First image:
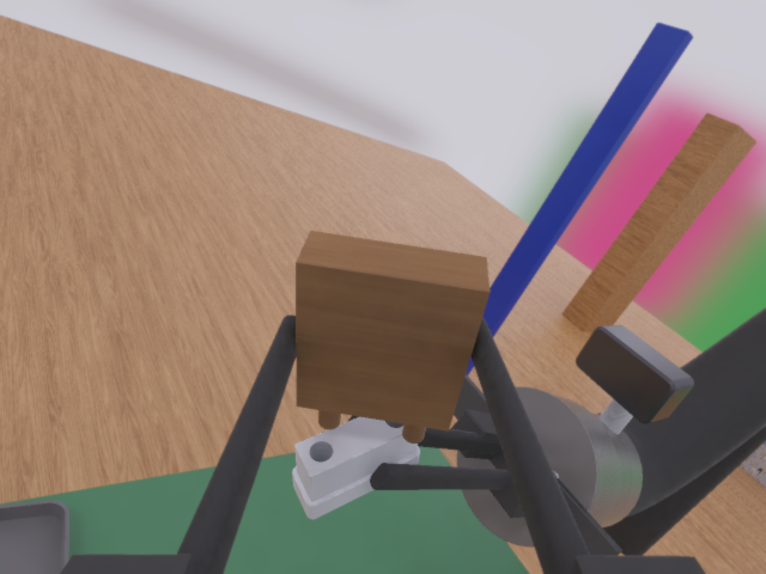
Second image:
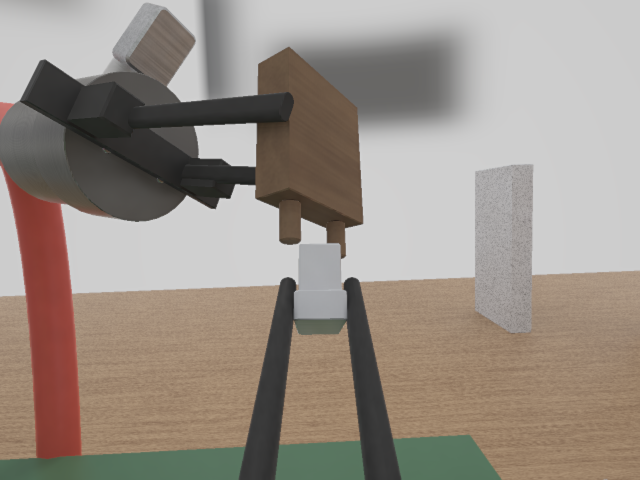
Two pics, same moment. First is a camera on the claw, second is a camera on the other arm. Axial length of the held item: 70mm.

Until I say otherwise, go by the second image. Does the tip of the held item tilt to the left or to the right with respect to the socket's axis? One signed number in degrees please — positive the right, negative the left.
1

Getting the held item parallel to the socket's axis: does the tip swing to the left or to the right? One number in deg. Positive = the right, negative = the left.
-1
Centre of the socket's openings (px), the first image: (359, 434)
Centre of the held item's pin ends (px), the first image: (371, 428)
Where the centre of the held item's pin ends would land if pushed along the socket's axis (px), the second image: (315, 258)
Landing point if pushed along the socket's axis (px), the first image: (370, 433)

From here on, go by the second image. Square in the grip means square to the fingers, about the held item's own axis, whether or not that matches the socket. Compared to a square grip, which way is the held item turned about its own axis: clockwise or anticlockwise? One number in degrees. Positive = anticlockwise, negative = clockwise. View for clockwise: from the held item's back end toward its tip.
-6

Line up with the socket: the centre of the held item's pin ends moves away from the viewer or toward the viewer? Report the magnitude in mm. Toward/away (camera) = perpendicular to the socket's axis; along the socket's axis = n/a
Away, 3.5 mm
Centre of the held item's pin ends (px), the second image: (315, 250)
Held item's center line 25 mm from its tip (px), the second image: (313, 187)
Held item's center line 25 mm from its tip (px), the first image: (378, 378)
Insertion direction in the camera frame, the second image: [0.01, 0.95, -0.31]
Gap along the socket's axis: 2.9 mm

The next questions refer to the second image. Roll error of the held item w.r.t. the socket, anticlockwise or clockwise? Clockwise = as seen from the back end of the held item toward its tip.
Clockwise

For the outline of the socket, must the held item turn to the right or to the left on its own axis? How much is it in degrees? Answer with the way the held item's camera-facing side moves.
Right, 37 degrees
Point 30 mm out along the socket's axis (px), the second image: (317, 187)
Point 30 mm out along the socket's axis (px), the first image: (363, 375)

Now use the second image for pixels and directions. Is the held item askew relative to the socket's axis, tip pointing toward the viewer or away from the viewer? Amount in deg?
Away, 2 degrees

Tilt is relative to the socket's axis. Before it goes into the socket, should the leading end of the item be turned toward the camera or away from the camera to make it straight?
toward

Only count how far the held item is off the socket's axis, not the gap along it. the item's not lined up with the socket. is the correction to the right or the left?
to the right

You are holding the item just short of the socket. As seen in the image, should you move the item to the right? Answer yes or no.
Yes
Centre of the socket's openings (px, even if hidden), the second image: (318, 260)
